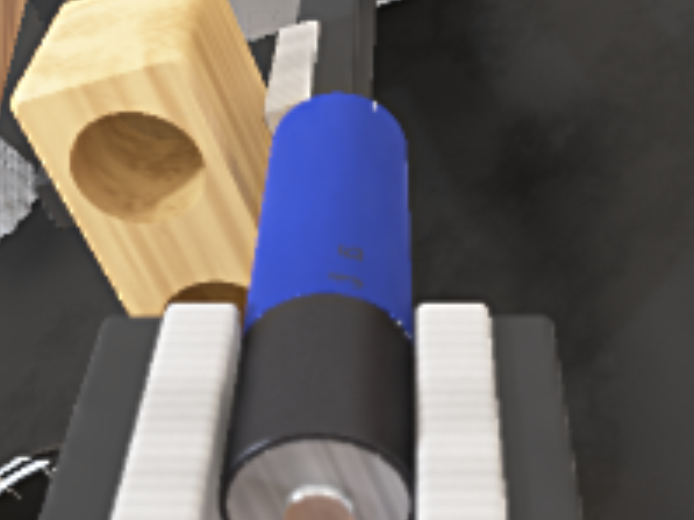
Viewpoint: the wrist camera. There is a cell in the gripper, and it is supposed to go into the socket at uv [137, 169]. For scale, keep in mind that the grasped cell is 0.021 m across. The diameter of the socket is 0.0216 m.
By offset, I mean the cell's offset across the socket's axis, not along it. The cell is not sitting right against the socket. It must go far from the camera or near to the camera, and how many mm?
Far from the camera, by 12.7 mm.
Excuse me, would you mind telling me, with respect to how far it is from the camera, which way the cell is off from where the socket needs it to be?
Too near the camera
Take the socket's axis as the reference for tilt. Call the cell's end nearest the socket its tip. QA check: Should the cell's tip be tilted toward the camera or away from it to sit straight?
The tip should be tilted 2° toward the camera.
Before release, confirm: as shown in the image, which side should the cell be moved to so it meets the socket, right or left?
Left
